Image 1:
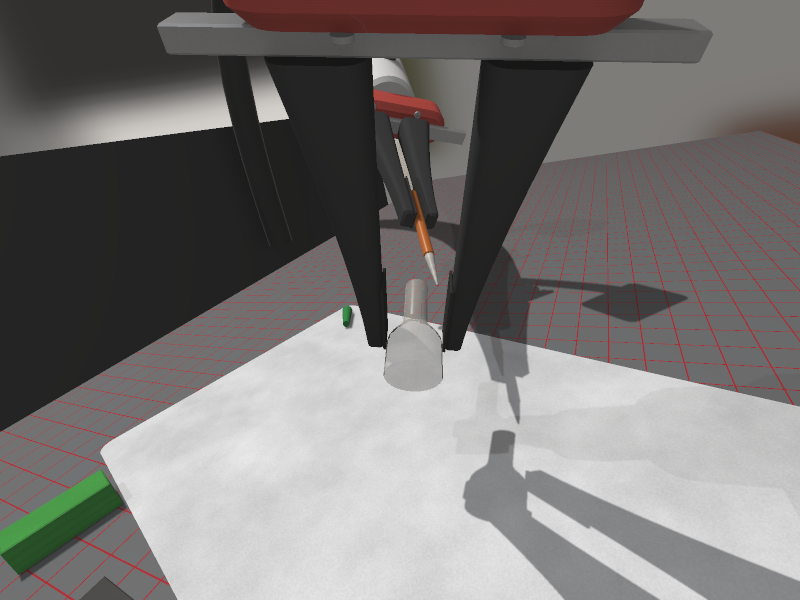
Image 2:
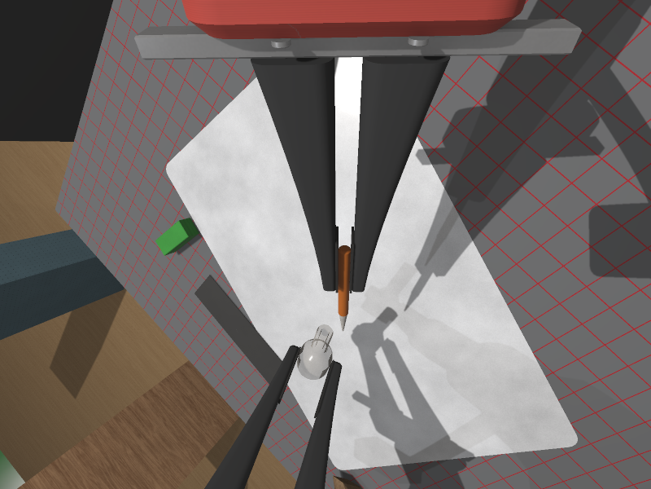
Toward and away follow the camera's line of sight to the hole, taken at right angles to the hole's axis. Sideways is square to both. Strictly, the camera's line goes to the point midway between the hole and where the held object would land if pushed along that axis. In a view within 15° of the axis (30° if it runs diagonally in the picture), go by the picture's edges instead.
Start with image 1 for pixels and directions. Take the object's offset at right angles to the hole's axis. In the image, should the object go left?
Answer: Yes
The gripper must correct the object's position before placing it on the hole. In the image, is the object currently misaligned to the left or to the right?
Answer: To the right
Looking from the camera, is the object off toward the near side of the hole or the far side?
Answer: Far side
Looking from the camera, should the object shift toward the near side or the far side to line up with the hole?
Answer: Near side
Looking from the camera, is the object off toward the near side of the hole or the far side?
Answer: Far side
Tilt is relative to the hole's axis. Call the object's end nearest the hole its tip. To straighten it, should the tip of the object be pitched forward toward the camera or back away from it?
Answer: The tip should be pitched forward toward the camera.
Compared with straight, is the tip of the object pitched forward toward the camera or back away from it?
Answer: The tip is pitched back away from the camera.
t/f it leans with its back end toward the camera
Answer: true
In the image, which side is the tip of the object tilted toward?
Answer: Right
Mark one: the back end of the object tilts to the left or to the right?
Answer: left
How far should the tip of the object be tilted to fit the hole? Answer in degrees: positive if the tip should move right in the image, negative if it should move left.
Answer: -11.7°
